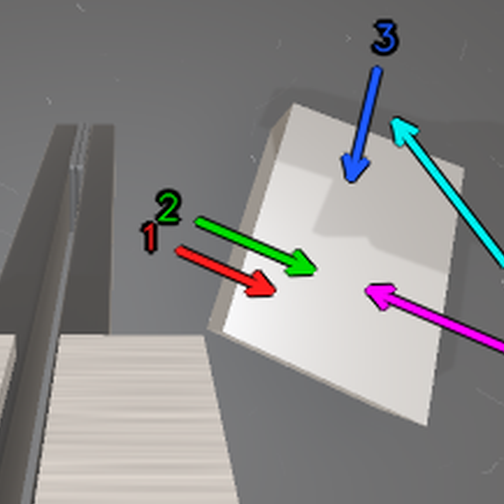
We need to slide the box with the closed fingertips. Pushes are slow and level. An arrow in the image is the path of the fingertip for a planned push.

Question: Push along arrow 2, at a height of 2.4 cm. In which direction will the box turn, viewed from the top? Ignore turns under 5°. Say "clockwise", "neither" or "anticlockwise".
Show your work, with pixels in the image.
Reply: The push goes from (199, 221) to (310, 269).
In the image, it goes mostly right.
The center of mass is at (334, 249). Projected to the push's height, it's at (340, 247).
The push's line passes below the center of mass.
Pushing right, below the center of mass, turns it counterclockwise.
Answer: anticlockwise
